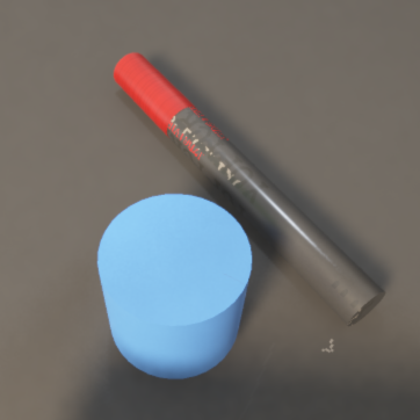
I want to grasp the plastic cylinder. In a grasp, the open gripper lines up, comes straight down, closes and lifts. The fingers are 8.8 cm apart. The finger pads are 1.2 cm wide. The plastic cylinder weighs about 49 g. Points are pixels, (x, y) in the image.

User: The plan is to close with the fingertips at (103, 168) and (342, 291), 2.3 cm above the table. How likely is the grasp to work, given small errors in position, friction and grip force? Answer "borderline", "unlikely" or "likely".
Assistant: unlikely
